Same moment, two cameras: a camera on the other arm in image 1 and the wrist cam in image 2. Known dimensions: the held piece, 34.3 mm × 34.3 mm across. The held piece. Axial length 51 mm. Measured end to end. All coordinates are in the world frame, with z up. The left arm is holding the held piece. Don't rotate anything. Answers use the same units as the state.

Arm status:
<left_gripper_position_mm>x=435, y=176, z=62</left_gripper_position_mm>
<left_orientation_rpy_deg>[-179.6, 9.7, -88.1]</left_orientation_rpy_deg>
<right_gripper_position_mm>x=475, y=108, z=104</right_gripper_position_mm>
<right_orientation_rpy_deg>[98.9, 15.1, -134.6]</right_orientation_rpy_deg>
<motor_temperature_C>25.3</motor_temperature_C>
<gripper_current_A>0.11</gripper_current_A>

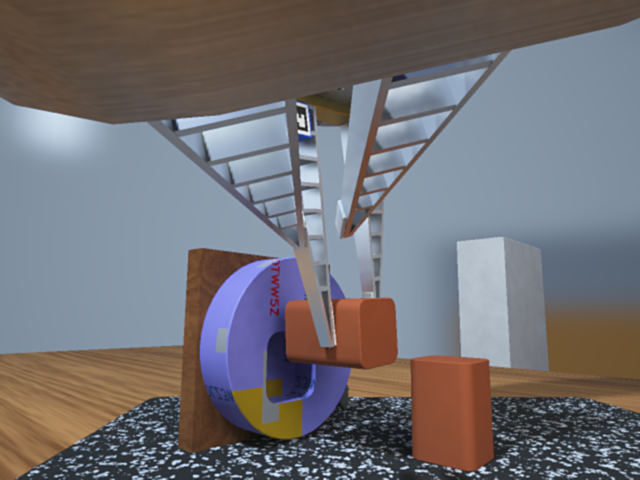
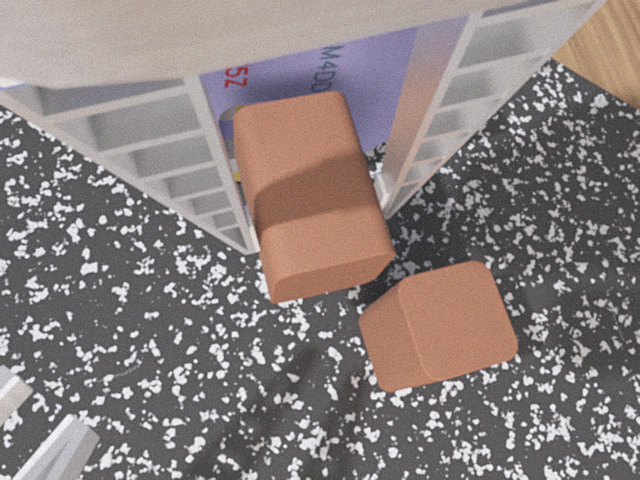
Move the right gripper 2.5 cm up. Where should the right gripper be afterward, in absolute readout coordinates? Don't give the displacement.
x=475, y=108, z=129
